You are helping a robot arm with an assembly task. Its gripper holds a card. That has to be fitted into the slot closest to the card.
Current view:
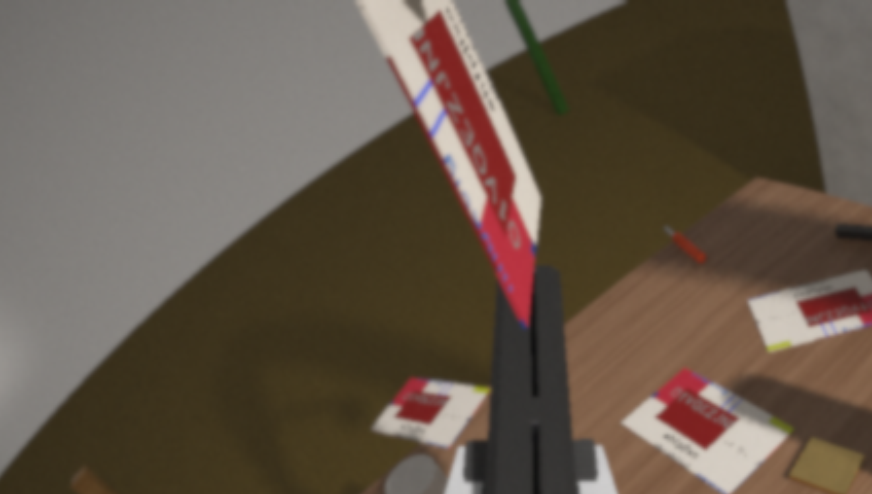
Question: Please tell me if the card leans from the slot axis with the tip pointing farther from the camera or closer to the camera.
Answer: Farther
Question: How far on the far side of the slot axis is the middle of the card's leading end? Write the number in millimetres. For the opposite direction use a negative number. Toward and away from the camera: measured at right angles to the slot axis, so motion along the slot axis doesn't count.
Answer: -8.9
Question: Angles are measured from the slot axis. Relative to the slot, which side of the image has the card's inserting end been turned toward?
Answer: Right
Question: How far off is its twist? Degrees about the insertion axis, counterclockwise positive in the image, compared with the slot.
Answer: -4
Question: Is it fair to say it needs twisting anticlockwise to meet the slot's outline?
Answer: Yes
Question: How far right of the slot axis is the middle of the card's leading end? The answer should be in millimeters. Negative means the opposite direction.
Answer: 0.1
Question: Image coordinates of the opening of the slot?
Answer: [533, 325]
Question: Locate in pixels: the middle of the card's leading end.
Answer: [533, 253]
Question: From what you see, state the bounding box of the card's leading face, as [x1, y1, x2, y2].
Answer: [524, 201, 540, 325]
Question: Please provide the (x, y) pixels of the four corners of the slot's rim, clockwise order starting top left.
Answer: [530, 272], [534, 272], [537, 393], [531, 393]
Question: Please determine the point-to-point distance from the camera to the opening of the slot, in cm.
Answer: 16.2 cm
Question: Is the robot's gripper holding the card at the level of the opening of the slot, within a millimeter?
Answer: No
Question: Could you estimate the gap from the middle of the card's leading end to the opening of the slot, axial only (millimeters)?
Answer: 26.5
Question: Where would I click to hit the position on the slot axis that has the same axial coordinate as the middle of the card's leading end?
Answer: [533, 235]
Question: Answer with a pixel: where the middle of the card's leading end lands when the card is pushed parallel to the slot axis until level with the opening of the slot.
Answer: [533, 346]
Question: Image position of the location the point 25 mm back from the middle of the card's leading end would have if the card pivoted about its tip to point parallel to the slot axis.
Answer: [533, 149]
